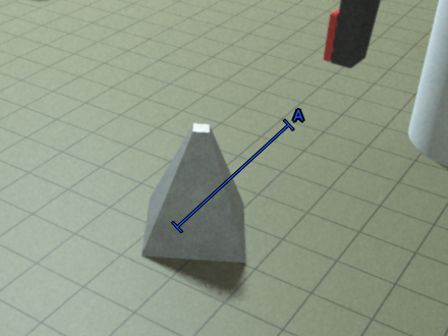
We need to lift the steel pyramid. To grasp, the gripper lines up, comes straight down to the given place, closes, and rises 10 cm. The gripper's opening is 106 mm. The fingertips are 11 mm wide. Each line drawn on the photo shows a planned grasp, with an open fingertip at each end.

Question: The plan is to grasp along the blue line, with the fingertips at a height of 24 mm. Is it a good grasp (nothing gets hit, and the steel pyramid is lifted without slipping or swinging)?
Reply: No.
